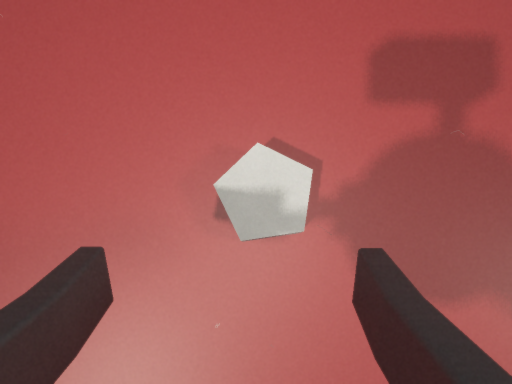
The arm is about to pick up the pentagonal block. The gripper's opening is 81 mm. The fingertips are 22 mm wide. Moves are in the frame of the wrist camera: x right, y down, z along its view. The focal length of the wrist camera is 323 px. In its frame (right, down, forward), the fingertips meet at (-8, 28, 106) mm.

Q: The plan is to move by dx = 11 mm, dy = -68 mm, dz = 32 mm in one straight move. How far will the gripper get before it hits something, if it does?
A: All the way

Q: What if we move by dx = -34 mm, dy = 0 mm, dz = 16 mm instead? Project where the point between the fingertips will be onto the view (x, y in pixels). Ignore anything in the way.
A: (143, 265)

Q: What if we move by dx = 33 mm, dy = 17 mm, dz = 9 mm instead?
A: (325, 318)
